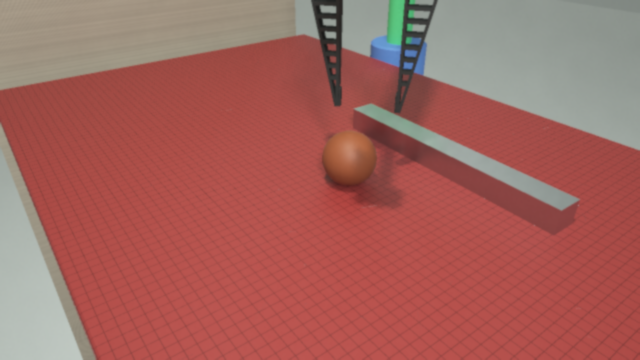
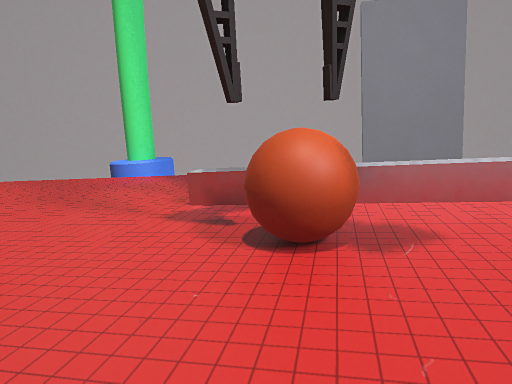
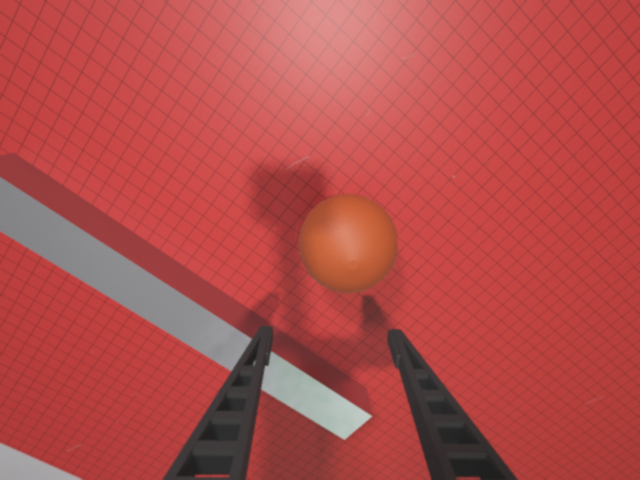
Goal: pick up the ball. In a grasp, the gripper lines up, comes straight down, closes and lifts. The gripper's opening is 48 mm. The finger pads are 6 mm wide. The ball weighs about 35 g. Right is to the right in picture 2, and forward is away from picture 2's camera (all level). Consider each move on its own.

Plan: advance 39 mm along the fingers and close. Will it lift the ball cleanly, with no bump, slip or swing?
No.

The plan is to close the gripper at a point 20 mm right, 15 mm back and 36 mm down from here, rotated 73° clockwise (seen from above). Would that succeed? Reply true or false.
false
